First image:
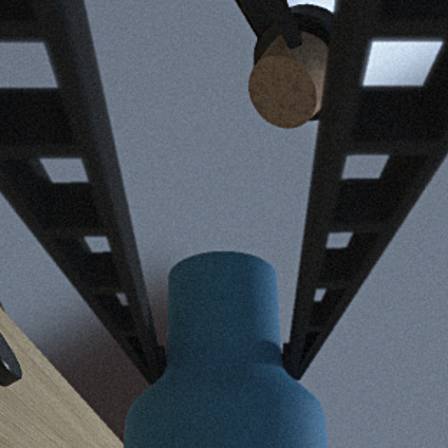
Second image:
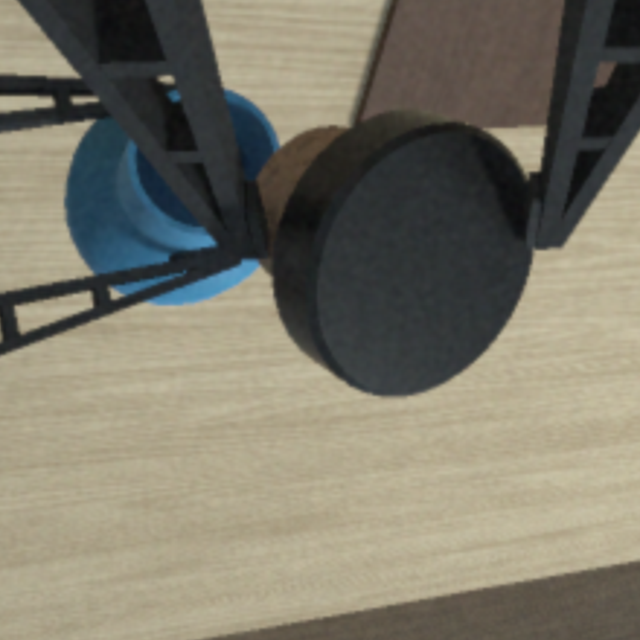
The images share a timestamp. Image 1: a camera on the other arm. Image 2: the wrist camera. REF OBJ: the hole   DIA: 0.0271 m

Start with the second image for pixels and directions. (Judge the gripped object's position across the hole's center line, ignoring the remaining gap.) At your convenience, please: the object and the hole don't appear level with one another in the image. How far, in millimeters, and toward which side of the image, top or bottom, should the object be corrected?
Toward the top, 19.4 mm

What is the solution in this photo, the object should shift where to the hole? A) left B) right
A

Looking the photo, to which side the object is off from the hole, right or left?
Right

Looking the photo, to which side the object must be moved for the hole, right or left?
Left

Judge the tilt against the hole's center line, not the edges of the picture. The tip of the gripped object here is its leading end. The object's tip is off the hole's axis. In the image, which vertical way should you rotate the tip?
Down

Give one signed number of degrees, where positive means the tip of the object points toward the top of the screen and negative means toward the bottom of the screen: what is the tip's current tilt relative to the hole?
23

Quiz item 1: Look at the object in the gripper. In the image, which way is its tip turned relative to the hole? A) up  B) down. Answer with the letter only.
A

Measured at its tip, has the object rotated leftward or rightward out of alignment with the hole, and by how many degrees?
Leftward, 21°
